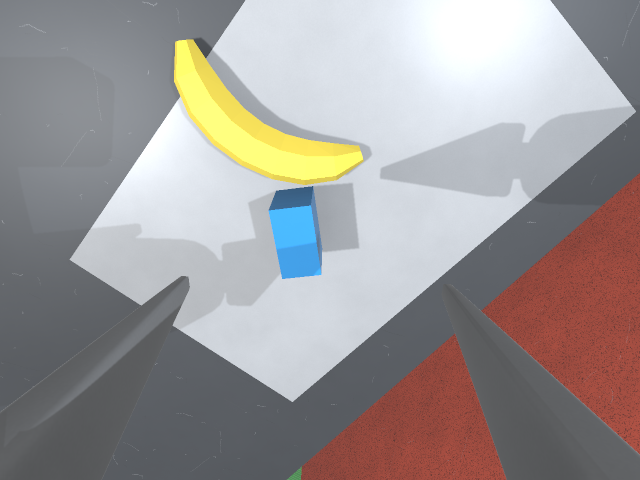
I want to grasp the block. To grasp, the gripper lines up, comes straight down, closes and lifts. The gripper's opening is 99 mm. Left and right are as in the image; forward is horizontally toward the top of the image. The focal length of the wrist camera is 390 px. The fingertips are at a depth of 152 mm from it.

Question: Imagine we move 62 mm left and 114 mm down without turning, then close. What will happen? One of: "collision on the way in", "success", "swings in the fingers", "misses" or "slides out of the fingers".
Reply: collision on the way in
